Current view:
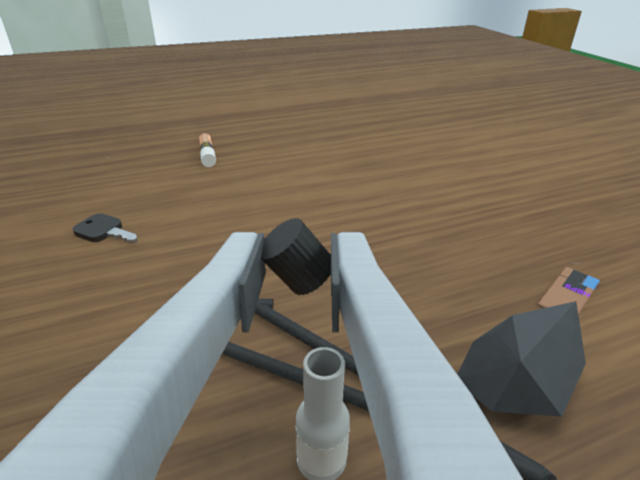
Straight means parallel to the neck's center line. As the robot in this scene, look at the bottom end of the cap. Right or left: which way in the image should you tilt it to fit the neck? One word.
left
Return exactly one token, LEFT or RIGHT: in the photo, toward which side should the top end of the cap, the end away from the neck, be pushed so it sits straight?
RIGHT
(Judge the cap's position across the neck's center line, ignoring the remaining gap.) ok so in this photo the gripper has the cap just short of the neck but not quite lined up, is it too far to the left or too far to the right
too far to the left
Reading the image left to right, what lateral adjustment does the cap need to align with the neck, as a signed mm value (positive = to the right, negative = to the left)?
+4 mm
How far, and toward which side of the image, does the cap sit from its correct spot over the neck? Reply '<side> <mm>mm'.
left 4mm
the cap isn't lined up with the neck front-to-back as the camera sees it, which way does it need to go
forward, toward the camera
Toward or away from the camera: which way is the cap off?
Away from the camera
